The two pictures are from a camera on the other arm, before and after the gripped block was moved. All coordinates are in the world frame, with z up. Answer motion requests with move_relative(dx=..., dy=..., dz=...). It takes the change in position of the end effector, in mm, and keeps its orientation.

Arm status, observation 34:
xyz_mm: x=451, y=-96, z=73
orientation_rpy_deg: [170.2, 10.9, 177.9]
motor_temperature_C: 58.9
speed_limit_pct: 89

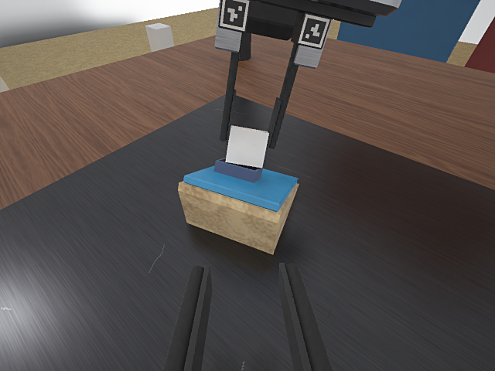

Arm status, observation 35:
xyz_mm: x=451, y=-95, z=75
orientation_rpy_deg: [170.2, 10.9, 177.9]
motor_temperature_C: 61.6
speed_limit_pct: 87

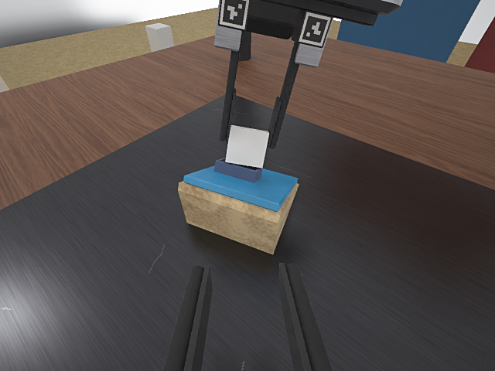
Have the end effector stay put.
move_relative(dx=0, dy=0, dz=0)
